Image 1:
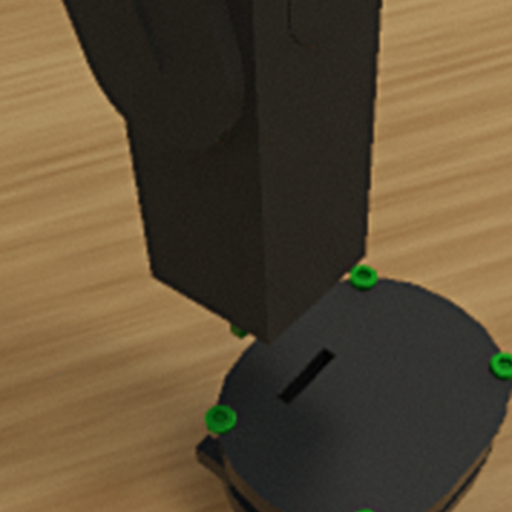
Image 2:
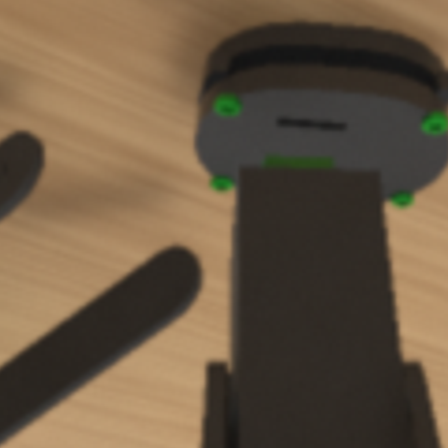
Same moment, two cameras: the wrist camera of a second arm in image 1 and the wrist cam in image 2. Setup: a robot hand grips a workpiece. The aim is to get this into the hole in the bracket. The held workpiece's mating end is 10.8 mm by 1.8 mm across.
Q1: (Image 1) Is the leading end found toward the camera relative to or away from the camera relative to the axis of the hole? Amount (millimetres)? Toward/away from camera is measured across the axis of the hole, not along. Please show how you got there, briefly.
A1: Image 1: leading end at [261, 315], hole at [306, 375]
Image 2: leading end at [298, 159], hole at [311, 124]
Let g be the gap along the axis, d the offset away from image 1's camera, and s the offset to the right in image 1
s ≈ -6.8 mm
In image 1 it looks 7.7 mm out along the axis: 0.56 g + 0.83 d + 0.03 s = 7.7
In image 2 it looks 5.5 mm out along the axis: 0.83 g - 0.28 d + 0.48 s = 5.5
Solving: g = 11.2 mm, d = 2.0 mm
Answer: Away, 2.0 mm

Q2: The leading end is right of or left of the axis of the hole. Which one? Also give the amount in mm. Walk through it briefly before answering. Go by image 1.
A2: Leading end at [261, 315], hole at [306, 375]
Gap along the axis ≈ 11.3 mm
Pushed straight in, it lands at [260, 362]
Its miss has a component of 46.3 px left
Scale that way ≈ 6.75 px/mm
Offset = 46.3 / 6.75 = 6.9 mm
Answer: Left, 6.9 mm

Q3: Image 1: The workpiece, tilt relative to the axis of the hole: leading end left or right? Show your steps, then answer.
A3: Leading end at [261, 315]
30 mm back along its center line: [251, 130]
If it were straight, that would be at [263, 151]
The difference has a component of 13.9 px left
At about 8.82 px/mm, that's 13.9 / 8.82 = 1.6 mm
Its tail end leans asin(1.6 / 30) = 3° that way, so its leading end points right
Answer: Right

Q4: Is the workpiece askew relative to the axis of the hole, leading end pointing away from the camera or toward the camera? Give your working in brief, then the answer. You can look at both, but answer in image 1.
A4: If it were straight, the workpiece would be seen about 38° from end-on
It's seen about 44° from end-on
Its tail end leans 44 - 38 = 6° away from the camera, so its leading end points toward the camera
Answer: Toward

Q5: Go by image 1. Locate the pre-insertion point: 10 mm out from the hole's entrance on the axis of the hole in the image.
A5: [309, 334]

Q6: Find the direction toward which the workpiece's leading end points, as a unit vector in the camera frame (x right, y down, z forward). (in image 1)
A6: [0.06, 0.59, 0.81]

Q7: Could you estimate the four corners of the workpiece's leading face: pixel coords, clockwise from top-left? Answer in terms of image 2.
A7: [266, 155], [332, 157], [330, 164], [265, 161]

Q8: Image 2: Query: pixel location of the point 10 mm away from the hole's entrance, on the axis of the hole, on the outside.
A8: [309, 175]

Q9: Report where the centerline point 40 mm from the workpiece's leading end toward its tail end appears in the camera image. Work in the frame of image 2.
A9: [311, 405]

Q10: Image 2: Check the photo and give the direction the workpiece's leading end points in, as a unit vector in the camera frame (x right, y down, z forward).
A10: [0.03, -0.78, 0.62]

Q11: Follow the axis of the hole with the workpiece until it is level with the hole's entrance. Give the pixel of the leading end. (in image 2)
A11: [300, 100]

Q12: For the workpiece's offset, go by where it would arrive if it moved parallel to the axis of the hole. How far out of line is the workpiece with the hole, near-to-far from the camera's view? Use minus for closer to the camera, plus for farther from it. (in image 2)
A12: -6.9 mm

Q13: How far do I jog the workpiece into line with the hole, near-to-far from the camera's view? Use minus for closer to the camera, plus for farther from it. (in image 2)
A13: +6.9 mm
